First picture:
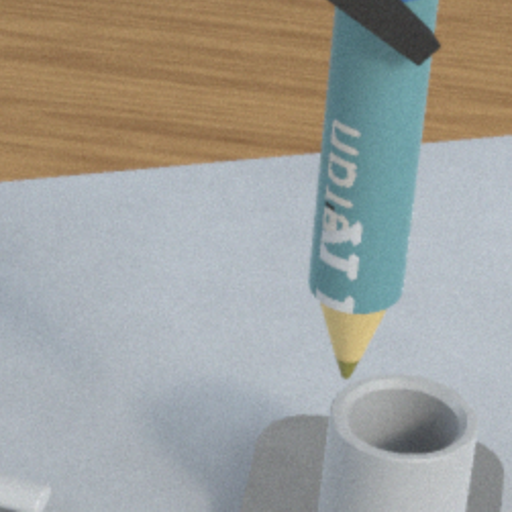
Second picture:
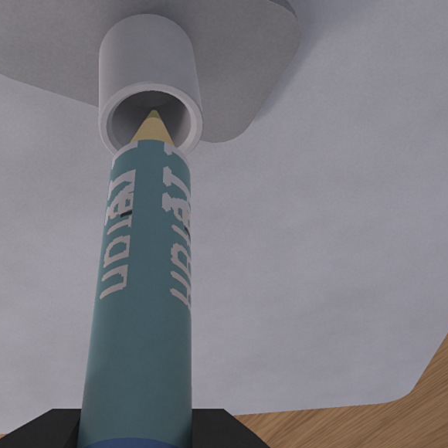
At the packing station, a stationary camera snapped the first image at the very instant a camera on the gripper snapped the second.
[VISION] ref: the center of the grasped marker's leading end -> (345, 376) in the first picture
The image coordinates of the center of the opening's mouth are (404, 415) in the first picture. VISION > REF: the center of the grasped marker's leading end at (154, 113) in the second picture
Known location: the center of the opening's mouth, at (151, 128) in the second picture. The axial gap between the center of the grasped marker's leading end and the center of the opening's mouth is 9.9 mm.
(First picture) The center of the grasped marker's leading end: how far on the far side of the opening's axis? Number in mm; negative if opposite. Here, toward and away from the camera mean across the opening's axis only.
-4
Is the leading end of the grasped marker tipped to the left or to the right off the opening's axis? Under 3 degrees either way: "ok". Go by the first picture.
ok
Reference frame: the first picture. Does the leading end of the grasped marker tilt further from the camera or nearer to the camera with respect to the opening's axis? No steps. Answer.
Further
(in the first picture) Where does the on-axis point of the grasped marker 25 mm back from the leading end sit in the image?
(358, 264)
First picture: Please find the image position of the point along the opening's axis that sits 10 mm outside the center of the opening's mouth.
(410, 370)
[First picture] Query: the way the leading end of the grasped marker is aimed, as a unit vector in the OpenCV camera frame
[-0.12, 0.84, 0.54]
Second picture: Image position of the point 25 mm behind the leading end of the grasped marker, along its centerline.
(149, 185)
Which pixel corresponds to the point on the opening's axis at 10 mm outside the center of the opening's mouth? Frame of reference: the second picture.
(153, 154)
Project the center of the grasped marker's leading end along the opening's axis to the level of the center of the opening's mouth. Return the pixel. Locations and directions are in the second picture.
(152, 87)
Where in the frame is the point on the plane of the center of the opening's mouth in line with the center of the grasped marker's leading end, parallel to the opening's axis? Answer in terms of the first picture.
(340, 421)
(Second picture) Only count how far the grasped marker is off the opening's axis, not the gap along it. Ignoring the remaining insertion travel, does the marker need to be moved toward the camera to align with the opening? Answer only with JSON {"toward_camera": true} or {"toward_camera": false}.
{"toward_camera": false}
